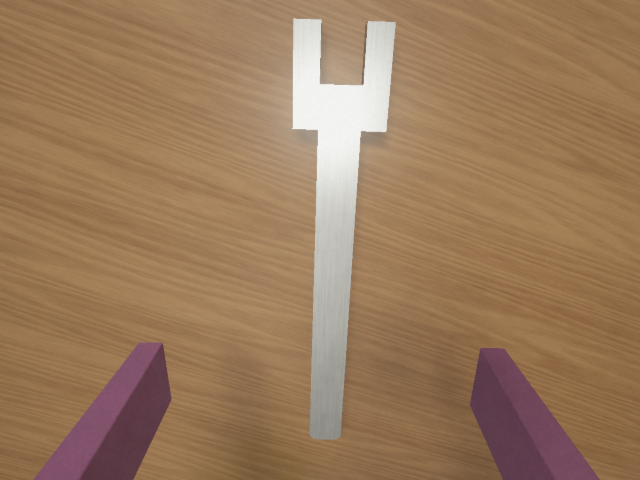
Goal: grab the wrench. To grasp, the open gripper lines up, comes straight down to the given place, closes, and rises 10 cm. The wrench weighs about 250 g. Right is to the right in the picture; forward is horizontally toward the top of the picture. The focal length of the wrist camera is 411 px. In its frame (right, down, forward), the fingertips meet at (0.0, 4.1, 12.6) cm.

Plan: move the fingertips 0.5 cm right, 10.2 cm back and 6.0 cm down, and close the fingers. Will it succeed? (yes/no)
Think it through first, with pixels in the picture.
Open fingertips: (243, 453) and (419, 456)
Their height above the table: 0.5 cm
Way in: clear.
Between the pads: nothing. They close 0.5 cm to the side of it.
Answer: no
